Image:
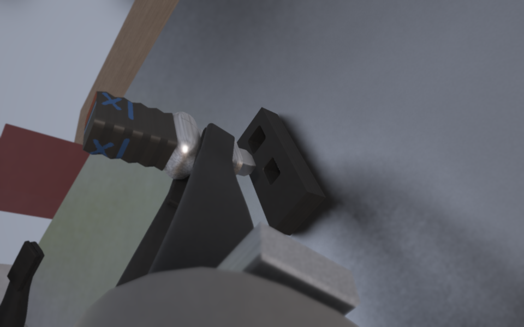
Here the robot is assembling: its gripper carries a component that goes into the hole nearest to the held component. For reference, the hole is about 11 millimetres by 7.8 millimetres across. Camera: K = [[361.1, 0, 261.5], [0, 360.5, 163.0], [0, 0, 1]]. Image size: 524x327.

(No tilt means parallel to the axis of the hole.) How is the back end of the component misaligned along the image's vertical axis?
Tilted down
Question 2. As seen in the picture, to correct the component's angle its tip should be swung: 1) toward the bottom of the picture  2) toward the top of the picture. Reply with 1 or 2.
1
